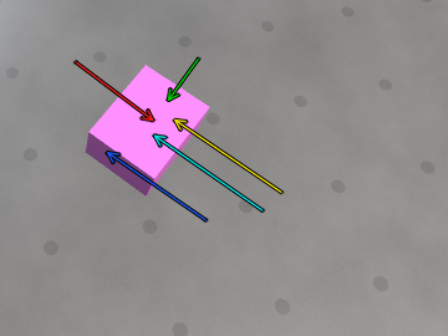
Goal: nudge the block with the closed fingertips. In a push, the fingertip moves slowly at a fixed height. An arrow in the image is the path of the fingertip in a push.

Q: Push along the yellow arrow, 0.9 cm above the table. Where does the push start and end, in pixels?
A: From (281, 192) to (175, 120)

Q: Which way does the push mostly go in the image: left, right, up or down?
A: left

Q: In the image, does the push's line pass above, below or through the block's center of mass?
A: Above it

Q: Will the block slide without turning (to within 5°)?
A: No
